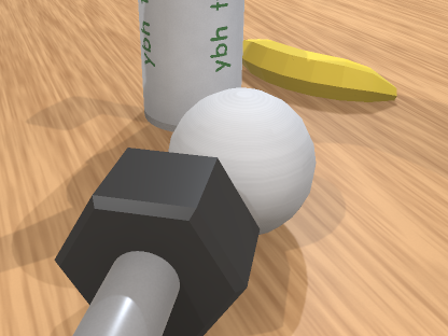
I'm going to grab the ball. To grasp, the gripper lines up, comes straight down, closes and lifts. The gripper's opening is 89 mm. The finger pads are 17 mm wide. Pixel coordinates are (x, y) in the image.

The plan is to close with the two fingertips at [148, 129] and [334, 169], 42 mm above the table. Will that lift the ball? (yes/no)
yes
